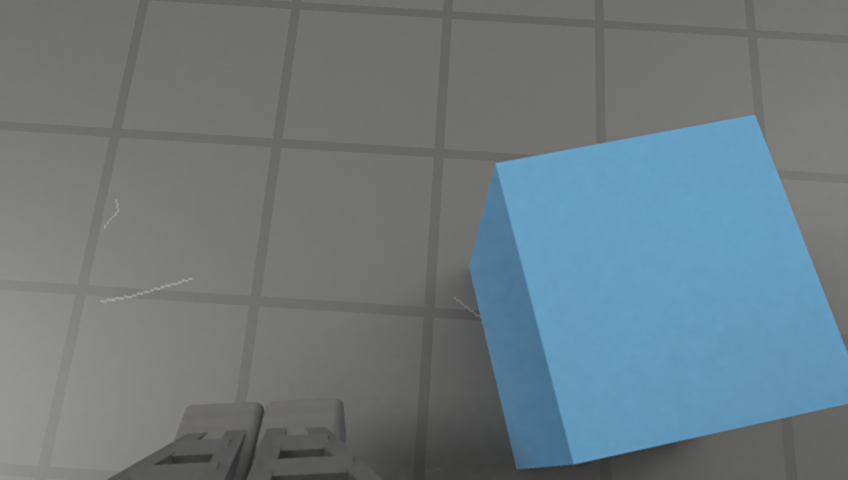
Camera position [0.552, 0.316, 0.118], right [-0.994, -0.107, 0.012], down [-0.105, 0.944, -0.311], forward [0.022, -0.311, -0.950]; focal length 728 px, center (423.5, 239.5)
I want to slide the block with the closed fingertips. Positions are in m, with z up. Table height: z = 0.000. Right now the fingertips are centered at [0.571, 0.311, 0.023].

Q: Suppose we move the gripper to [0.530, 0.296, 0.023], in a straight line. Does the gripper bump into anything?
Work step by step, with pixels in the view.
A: Path of the gripper's tip: [267, 422] to [599, 336]
Height above the table: 0.023 m to 0.023 m
After 0.019 m, a finger hits the block at [578, 461].
Answer: Yes
